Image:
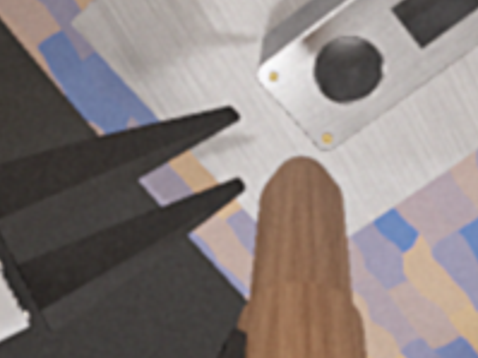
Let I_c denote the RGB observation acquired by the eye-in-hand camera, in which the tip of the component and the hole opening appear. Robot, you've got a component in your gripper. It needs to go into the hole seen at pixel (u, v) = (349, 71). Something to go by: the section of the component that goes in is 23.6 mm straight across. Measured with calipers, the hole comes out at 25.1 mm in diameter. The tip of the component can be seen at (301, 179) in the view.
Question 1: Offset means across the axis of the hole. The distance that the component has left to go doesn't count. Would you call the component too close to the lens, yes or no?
No
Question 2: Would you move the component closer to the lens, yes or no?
Yes
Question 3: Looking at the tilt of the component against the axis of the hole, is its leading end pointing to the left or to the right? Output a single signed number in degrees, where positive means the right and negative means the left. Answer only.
0
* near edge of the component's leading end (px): (299, 155)
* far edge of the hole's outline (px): (351, 102)
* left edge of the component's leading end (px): (274, 181)
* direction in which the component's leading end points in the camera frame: [0.00, -0.41, 0.91]
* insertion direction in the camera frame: [0.00, -0.41, 0.91]
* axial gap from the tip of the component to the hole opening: 65.7 mm
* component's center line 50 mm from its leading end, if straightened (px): (301, 280)
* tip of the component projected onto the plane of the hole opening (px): (301, 94)
